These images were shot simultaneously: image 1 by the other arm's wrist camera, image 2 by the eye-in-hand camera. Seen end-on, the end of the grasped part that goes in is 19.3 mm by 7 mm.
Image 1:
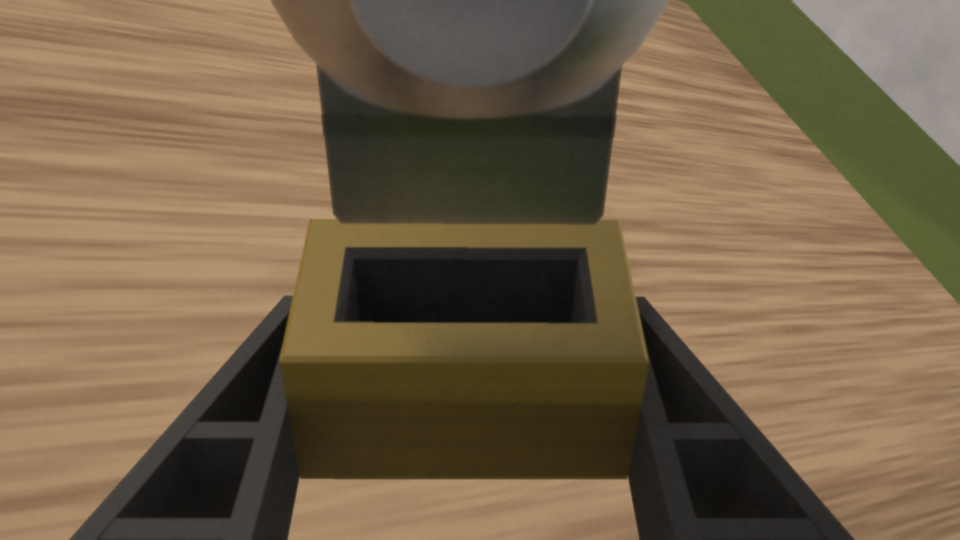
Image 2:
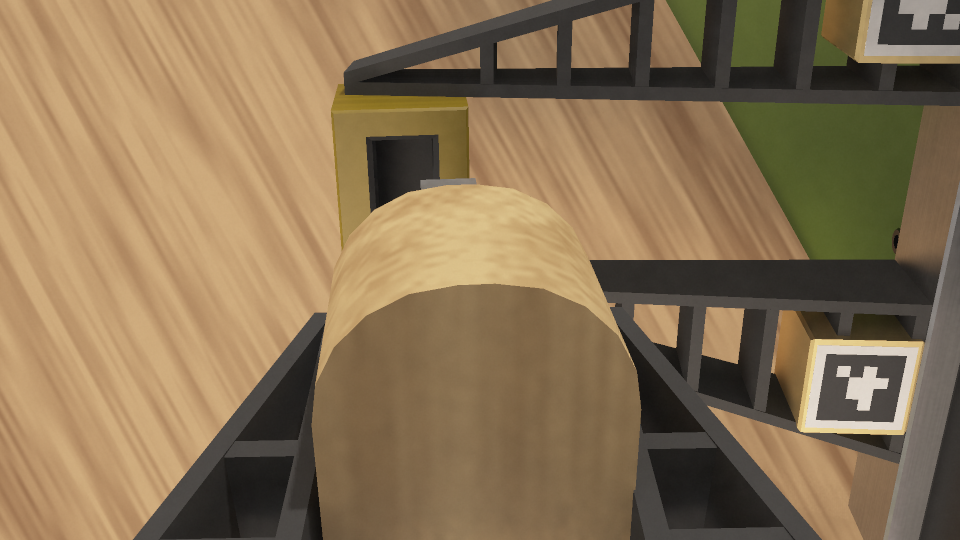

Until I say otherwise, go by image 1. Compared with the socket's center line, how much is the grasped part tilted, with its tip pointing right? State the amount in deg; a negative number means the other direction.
0.0
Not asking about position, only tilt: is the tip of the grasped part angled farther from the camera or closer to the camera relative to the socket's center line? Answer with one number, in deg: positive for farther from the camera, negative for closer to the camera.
0.0
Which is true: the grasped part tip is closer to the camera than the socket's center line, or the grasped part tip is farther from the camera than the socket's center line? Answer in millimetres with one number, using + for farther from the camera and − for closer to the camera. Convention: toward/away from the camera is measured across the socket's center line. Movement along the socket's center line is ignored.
-5.8
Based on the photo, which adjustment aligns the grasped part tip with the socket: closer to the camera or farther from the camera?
Farther
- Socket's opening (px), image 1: (465, 283)
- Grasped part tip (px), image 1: (468, 196)
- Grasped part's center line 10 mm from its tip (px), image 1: (469, 78)
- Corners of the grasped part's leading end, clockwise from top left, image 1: (349, 170), (586, 171), (595, 224), (341, 223)
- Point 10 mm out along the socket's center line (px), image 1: (466, 192)
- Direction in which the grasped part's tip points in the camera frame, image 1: [-0.01, 0.76, 0.65]
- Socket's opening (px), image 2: (405, 210)
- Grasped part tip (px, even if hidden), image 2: (449, 246)
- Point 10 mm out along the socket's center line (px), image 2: (405, 237)
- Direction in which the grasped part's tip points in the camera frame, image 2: [-0.07, -0.41, 0.91]
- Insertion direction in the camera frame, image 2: [-0.07, -0.41, 0.91]
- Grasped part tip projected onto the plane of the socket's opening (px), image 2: (445, 208)
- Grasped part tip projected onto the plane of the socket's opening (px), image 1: (467, 328)
